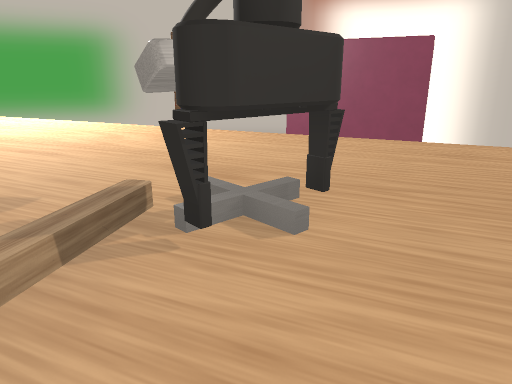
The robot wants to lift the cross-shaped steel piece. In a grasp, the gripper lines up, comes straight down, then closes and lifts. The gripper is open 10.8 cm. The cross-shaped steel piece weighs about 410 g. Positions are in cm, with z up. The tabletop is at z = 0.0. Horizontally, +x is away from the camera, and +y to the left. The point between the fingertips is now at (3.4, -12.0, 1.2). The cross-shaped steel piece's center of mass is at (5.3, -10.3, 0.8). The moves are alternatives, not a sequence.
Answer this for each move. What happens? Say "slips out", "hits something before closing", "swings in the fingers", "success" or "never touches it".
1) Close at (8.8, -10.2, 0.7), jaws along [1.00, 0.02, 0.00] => hits something before closing
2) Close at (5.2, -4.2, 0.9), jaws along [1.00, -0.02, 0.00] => never touches it
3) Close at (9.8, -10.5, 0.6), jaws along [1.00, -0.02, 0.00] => hits something before closing
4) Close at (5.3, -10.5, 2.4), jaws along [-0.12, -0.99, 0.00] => never touches it
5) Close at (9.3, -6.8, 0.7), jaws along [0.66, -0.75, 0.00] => hits something before closing
